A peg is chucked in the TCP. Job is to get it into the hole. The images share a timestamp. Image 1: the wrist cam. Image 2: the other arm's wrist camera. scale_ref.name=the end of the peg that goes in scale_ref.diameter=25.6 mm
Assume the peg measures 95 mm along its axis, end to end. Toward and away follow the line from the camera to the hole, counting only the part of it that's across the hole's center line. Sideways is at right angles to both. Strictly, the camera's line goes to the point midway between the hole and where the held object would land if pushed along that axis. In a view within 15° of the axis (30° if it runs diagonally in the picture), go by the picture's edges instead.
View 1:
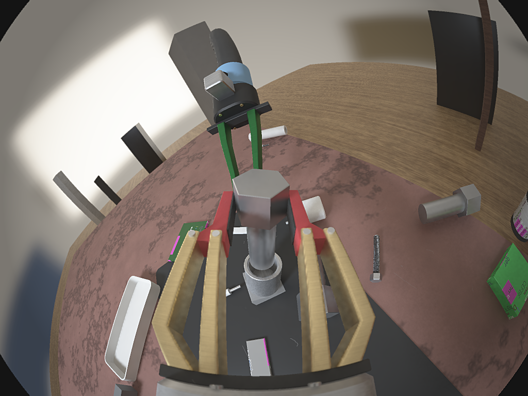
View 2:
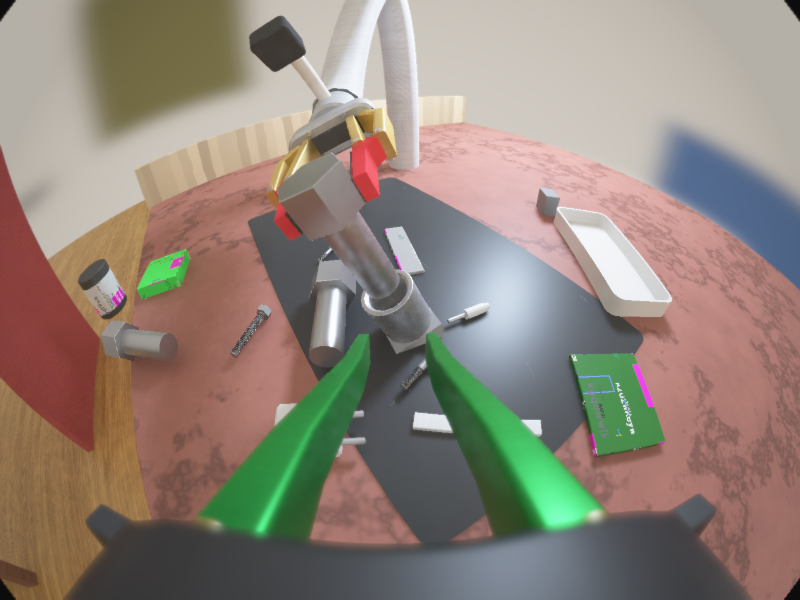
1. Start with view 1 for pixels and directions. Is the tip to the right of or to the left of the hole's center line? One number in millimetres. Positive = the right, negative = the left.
-1.0
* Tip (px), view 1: (262, 259)
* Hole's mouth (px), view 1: (263, 263)
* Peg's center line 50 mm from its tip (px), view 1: (261, 226)
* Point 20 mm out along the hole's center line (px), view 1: (262, 252)
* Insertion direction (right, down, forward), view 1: [0.01, 0.80, 0.60]
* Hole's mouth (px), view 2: (386, 291)
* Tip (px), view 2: (382, 284)
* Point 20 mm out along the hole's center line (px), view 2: (373, 273)
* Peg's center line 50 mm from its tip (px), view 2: (347, 233)
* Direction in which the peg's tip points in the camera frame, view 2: [0.38, 0.56, 0.73]
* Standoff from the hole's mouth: 7.8 mm
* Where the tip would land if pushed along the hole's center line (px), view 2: (387, 290)
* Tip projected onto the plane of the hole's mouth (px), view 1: (262, 263)
